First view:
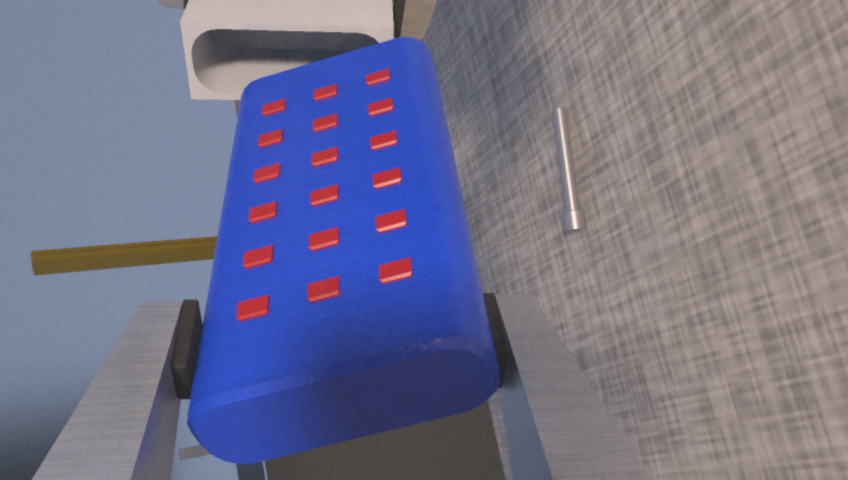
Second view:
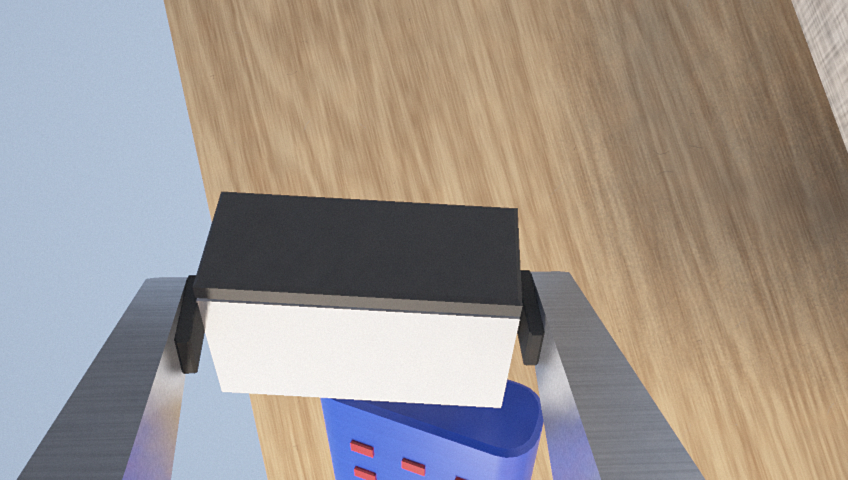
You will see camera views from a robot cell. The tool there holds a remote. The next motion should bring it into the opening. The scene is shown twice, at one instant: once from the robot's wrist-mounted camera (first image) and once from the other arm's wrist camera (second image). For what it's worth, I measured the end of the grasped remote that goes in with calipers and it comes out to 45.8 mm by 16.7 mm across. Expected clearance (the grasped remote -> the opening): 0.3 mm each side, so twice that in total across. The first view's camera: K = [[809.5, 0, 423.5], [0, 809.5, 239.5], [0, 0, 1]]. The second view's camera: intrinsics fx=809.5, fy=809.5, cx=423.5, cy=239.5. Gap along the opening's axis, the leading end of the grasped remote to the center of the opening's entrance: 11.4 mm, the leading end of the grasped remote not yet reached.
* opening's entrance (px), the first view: [290, 64]
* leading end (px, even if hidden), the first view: [338, 87]
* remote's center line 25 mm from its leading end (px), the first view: [339, 146]
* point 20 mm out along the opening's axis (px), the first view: [283, 106]
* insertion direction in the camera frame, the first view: [-0.05, -0.64, 0.77]
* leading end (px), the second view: [428, 388]
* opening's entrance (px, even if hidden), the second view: [366, 351]
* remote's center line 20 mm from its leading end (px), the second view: [428, 438]
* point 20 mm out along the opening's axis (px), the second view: [368, 406]
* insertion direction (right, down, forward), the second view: [0.04, -0.66, -0.75]
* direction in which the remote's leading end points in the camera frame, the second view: [0.00, -0.66, -0.75]
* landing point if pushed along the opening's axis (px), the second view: [431, 356]
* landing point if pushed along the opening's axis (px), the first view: [340, 64]
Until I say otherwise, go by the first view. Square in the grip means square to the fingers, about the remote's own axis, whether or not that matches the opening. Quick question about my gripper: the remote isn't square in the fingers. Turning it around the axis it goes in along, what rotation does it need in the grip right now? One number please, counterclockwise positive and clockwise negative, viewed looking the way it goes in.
-18°
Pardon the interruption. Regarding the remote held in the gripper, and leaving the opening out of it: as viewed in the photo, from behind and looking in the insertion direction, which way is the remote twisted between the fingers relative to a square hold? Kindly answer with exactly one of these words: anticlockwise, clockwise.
anticlockwise
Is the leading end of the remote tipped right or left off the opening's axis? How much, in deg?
2 degrees left
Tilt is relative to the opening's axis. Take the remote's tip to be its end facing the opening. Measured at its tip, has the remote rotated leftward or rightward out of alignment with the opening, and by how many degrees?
Leftward, 2°
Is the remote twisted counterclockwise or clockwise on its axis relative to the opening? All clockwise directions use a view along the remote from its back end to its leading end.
counterclockwise
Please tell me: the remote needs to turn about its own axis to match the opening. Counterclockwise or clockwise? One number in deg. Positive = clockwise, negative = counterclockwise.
+18
